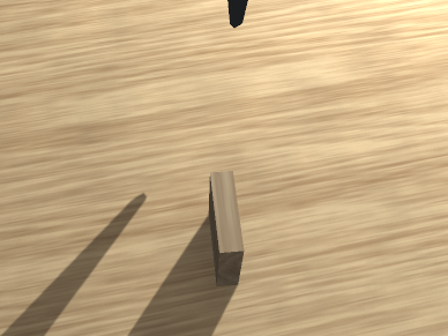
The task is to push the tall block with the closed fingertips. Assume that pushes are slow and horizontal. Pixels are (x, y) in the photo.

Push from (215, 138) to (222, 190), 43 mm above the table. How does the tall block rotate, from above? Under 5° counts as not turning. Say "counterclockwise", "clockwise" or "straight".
straight
